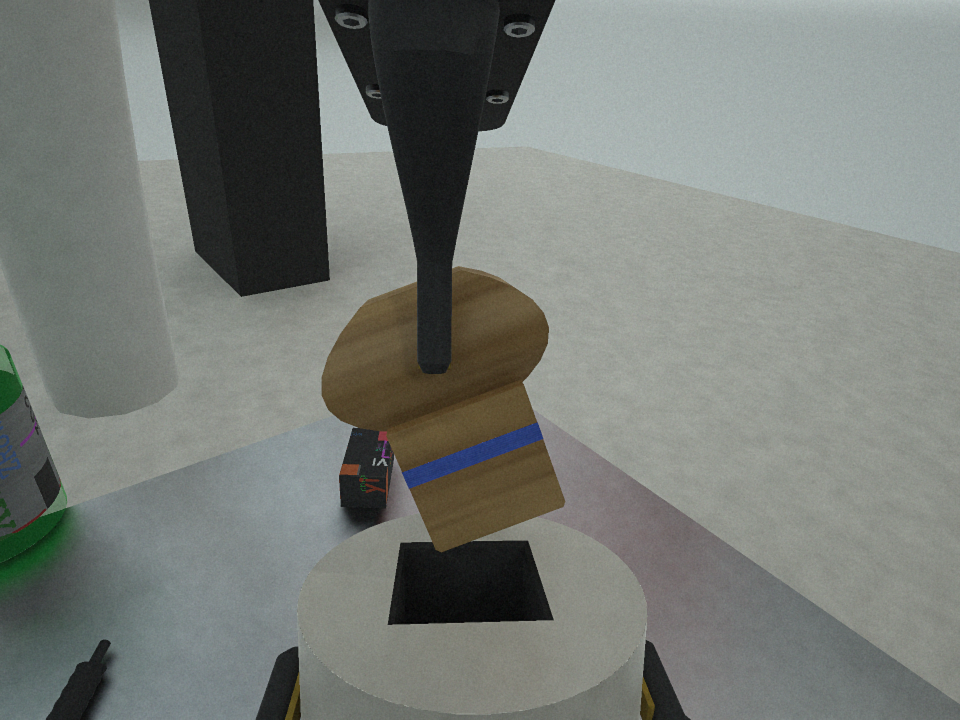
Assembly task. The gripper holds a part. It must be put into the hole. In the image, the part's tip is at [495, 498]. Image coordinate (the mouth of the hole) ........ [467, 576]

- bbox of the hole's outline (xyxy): [393, 542, 547, 621]
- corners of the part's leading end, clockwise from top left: [440, 491], [539, 455], [563, 506], [441, 552]
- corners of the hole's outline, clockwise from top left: [404, 544], [524, 542], [547, 616], [393, 621]
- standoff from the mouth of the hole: 11.8 mm
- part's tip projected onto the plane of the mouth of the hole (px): [494, 550]
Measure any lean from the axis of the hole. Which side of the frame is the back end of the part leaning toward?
Left
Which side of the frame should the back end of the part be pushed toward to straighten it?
Right
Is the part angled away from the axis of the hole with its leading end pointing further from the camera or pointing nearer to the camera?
further
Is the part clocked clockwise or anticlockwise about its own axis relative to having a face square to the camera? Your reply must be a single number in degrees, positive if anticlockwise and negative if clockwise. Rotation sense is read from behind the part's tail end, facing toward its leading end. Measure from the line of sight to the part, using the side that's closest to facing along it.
-4
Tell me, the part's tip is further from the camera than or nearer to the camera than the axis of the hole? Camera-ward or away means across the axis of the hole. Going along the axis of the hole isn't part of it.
further
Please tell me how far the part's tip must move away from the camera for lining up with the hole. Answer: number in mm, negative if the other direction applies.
-10.6
